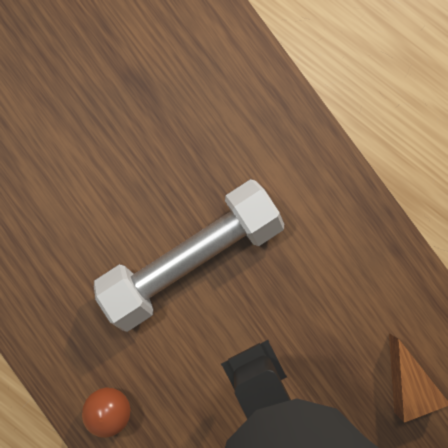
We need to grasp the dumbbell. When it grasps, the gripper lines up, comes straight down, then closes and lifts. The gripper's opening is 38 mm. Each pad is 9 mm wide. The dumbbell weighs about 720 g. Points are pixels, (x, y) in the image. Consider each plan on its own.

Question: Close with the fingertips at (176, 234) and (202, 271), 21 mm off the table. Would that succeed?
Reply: Yes.

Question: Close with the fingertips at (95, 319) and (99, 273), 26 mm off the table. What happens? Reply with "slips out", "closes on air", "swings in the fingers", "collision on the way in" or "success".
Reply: slips out

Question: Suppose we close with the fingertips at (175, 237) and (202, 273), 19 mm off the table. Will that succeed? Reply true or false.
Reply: true

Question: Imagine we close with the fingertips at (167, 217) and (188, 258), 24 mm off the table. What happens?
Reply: A finger hits the dumbbell on the way in.

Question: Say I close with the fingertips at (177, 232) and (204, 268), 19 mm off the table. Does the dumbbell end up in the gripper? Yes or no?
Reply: Yes
